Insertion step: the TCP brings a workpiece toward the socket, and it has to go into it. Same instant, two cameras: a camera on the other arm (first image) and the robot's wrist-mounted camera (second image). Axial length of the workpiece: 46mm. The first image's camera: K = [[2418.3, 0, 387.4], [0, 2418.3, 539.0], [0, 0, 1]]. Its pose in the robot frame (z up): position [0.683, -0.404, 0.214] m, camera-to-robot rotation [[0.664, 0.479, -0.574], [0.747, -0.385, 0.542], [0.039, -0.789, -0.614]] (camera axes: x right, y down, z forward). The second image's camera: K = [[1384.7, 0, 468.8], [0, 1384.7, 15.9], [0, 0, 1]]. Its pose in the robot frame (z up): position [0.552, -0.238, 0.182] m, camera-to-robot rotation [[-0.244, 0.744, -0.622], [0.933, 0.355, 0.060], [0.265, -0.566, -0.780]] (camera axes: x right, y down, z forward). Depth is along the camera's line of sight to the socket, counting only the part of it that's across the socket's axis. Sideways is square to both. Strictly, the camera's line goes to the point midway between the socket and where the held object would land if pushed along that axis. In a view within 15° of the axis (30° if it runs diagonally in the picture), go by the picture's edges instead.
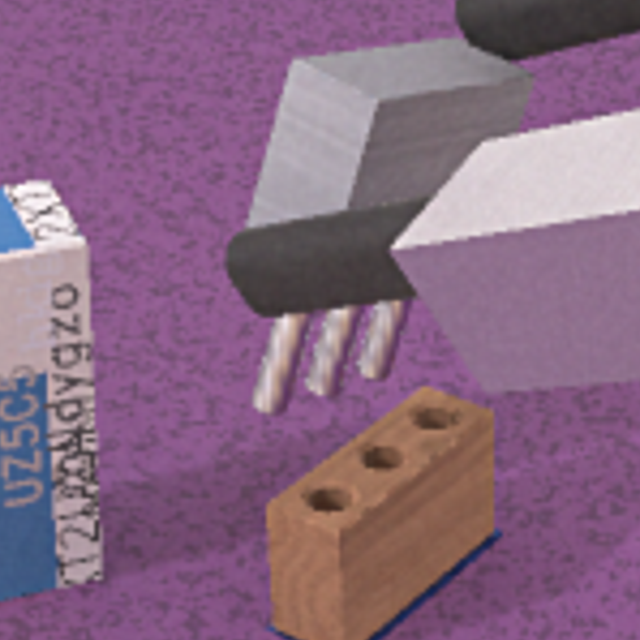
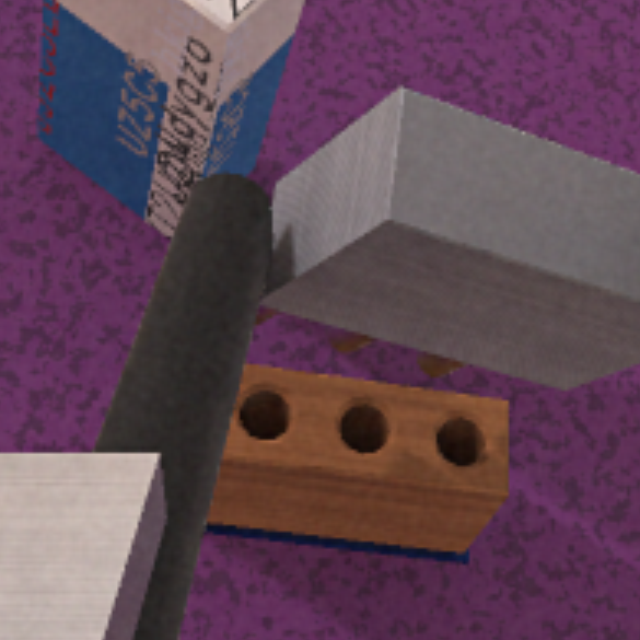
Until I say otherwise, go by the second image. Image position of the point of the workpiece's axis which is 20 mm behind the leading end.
[430, 286]
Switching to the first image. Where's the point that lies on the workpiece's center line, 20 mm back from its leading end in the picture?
[363, 251]
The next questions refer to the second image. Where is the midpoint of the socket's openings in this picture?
[365, 426]
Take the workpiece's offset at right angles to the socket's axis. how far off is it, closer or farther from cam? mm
farther, 3.6 mm
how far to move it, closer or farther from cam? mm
closer, 3.6 mm
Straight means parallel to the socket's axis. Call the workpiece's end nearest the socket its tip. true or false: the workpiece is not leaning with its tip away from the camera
false
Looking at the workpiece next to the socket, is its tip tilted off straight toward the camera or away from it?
Its tip is tilted off away from the camera.
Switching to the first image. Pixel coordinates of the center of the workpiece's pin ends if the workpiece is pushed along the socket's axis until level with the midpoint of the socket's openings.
[325, 459]
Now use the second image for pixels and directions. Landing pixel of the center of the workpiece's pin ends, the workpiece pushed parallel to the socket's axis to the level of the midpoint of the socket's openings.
[325, 374]
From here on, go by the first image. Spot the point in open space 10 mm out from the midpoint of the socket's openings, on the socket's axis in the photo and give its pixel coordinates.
[382, 392]
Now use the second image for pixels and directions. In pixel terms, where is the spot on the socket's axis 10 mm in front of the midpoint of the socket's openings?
[384, 390]
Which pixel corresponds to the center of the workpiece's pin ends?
[344, 332]
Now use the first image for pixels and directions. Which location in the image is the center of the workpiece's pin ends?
[322, 388]
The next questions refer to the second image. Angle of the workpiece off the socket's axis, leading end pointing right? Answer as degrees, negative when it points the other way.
-19
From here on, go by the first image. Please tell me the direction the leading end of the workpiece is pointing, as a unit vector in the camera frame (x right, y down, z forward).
[-0.28, 0.85, 0.44]
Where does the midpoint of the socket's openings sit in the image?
[383, 454]
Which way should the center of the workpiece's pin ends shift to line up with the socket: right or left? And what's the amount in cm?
0.79 cm right
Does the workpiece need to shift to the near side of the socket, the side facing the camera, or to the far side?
far
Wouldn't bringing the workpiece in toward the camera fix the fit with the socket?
No
